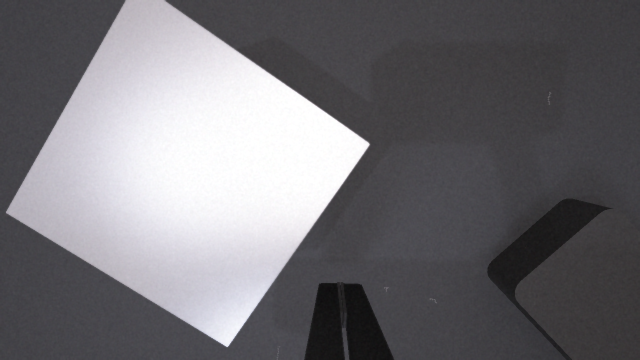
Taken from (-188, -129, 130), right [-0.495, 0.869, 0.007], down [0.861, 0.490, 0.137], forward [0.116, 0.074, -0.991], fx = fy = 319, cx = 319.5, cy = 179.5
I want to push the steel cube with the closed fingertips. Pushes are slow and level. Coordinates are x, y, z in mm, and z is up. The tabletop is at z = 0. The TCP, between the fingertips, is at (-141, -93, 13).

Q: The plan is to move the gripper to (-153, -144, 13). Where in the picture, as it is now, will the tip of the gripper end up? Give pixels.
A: (238, 198)

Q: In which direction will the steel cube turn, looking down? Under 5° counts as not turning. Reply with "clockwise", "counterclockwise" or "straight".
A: clockwise

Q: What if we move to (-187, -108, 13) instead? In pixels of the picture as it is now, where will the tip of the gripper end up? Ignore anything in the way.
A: (365, 165)
